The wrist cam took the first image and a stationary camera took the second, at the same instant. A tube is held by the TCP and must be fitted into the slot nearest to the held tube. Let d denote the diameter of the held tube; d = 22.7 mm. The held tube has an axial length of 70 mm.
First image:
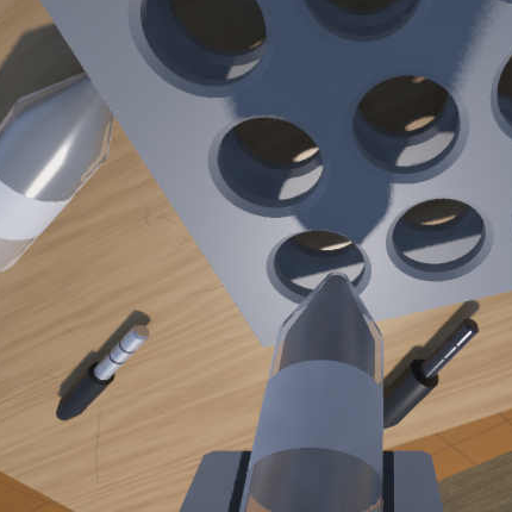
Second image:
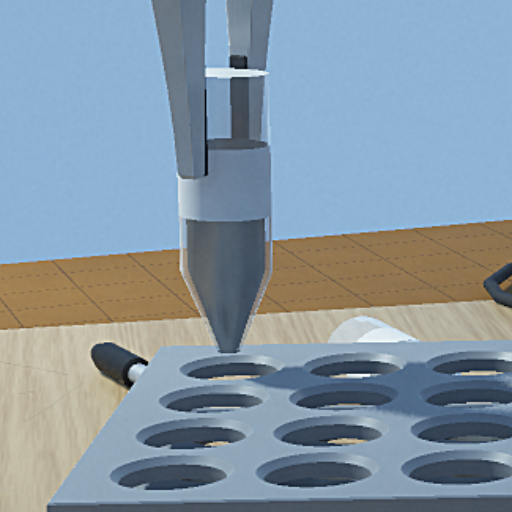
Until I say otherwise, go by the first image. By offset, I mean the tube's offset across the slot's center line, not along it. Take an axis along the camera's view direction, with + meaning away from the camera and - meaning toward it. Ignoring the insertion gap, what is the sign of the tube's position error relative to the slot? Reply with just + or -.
-

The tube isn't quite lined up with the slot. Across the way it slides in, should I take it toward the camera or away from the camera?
away

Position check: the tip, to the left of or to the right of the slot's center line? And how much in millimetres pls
Right, 4.6 mm

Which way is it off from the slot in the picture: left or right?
Right

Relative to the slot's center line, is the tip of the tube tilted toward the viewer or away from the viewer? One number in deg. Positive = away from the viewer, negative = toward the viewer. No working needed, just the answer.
1

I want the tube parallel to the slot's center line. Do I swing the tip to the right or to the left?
Left

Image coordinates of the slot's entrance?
(319, 270)

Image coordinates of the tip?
(337, 280)

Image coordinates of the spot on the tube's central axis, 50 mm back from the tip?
(316, 474)

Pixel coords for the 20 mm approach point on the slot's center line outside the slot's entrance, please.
(313, 330)

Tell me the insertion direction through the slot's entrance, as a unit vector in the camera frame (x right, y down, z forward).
[-0.03, -0.60, 0.80]

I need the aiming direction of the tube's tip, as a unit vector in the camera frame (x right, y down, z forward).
[0.00, -0.58, 0.81]

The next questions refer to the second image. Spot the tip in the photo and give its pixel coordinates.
(228, 351)

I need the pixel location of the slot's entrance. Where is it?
(232, 367)

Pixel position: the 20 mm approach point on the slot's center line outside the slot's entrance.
(227, 290)

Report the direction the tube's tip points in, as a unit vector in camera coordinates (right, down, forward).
[-0.02, 0.96, 0.27]

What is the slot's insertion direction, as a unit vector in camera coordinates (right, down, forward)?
[0.01, 0.96, 0.30]

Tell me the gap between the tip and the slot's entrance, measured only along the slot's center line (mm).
5.4 mm

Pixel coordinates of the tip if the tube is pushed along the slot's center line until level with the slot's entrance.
(230, 372)

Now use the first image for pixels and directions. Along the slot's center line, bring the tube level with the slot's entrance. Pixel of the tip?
(338, 265)
